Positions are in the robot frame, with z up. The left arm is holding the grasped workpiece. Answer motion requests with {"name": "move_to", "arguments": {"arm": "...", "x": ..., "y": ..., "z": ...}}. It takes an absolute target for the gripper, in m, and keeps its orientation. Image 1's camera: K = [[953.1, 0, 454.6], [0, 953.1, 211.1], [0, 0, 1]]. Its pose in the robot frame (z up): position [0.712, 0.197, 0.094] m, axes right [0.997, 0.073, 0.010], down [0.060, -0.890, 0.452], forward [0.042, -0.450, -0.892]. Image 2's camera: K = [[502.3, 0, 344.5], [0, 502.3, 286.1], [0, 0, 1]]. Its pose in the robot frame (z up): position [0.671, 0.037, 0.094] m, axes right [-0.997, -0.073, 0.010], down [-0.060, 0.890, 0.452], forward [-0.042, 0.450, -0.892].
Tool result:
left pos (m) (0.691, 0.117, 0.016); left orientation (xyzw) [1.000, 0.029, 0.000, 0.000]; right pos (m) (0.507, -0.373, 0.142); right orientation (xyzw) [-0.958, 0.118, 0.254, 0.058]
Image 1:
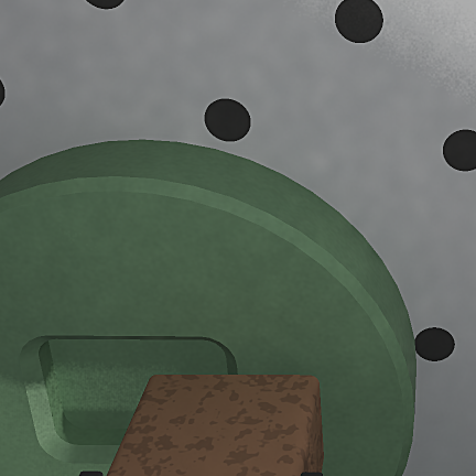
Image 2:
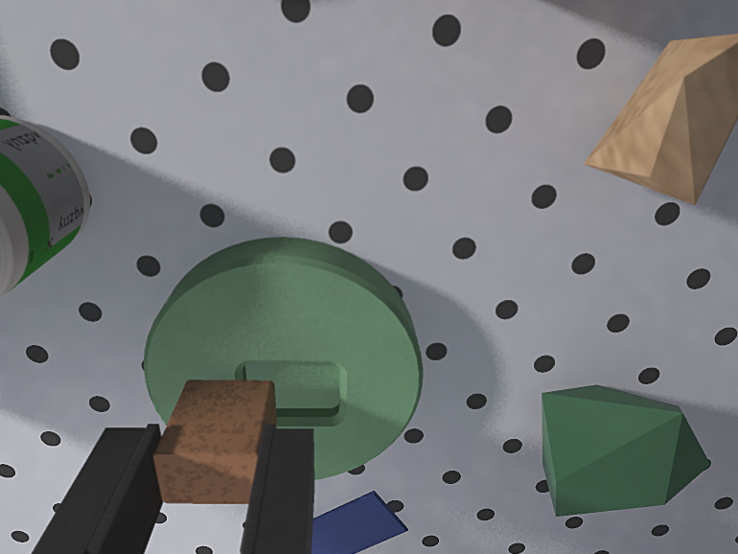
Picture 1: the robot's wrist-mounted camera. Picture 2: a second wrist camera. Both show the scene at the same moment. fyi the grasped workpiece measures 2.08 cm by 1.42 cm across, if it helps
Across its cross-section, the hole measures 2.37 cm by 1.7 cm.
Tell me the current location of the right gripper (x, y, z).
(0.507, -0.373, 0.142)

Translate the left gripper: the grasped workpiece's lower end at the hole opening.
{"name": "move_to", "arguments": {"arm": "left", "x": 0.677, "y": 0.116, "z": 0.013}}
